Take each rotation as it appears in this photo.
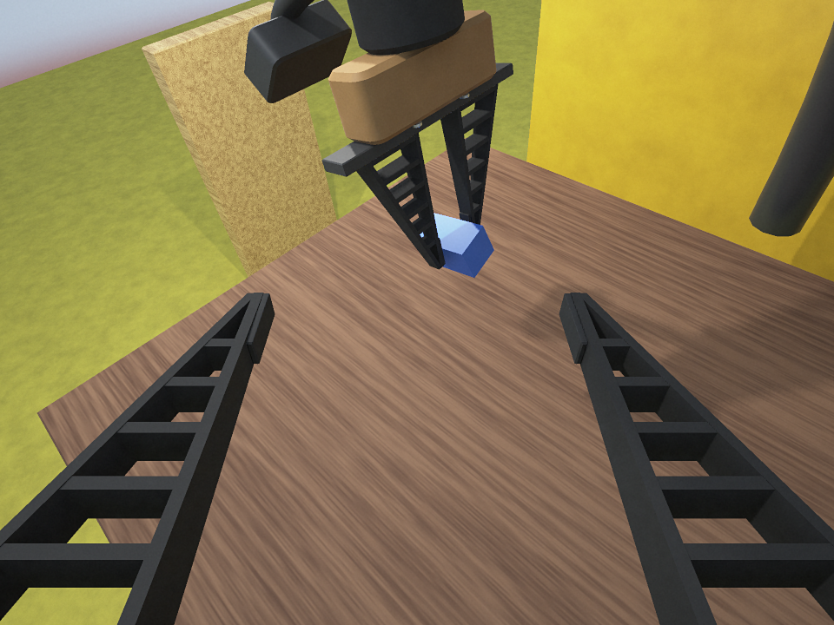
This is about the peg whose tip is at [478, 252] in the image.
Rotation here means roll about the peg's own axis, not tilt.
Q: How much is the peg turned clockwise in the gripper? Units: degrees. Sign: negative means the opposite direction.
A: -17

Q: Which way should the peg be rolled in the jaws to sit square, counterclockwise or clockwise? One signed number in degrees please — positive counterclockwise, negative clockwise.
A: -17
